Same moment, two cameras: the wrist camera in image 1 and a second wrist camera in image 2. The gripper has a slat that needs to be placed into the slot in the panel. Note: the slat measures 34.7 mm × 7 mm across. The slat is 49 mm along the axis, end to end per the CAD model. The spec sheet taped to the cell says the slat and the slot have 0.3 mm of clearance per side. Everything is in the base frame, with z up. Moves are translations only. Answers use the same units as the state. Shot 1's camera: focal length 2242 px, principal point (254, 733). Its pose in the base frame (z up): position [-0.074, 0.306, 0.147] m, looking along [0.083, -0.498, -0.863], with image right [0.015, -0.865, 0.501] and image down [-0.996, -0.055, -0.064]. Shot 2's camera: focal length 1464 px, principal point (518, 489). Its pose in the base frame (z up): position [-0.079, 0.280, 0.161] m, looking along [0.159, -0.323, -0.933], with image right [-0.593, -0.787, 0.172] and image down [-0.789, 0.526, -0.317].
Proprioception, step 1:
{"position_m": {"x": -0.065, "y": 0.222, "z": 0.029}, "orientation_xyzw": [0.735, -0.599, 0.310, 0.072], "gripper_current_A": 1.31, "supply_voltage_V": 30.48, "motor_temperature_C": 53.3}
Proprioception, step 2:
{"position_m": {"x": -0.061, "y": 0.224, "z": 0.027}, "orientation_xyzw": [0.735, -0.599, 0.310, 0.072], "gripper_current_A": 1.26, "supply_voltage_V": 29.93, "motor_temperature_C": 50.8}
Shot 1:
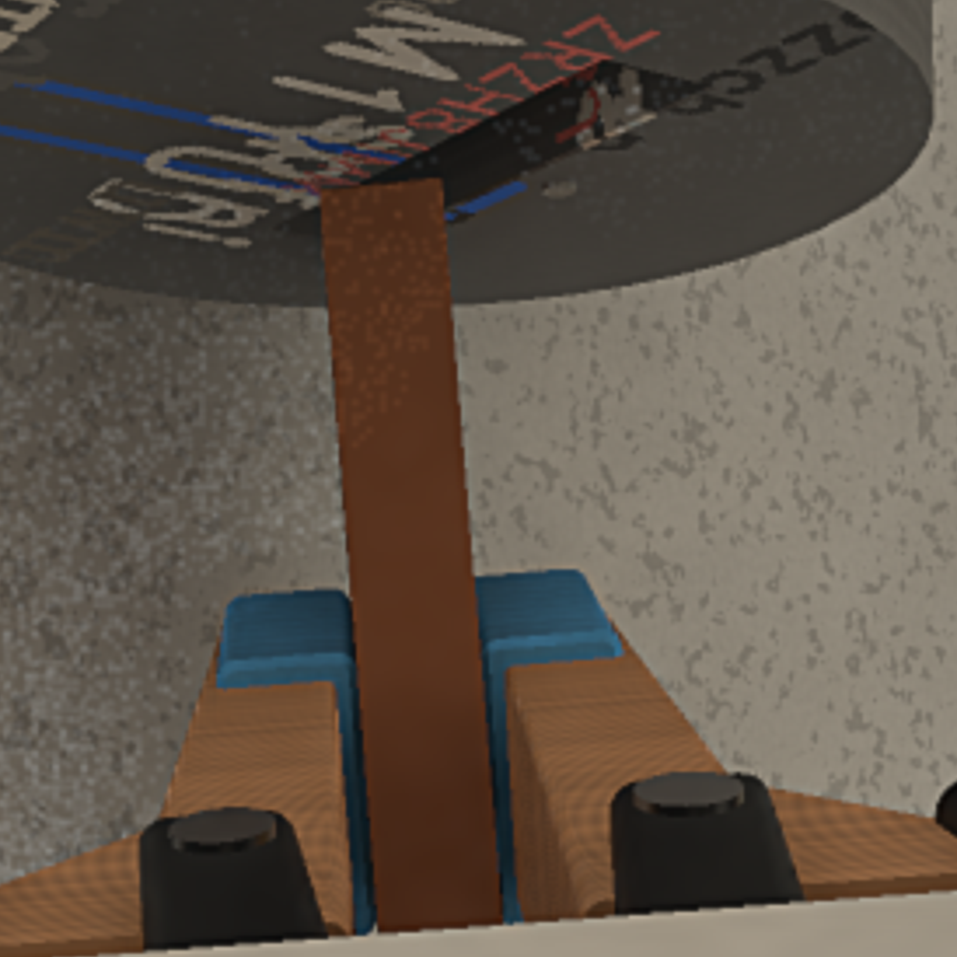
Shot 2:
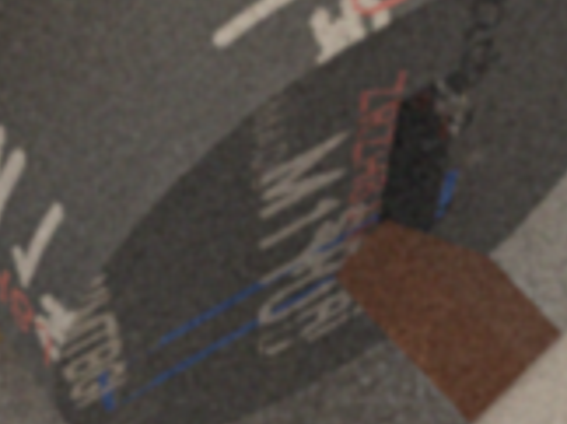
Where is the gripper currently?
{"x": -0.061, "y": 0.224, "z": 0.027}
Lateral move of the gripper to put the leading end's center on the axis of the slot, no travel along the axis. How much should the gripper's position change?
{"x": 0.000, "y": -0.001, "z": 0.009}
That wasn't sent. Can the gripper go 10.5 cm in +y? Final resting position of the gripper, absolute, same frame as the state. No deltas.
{"x": -0.061, "y": 0.329, "z": 0.027}
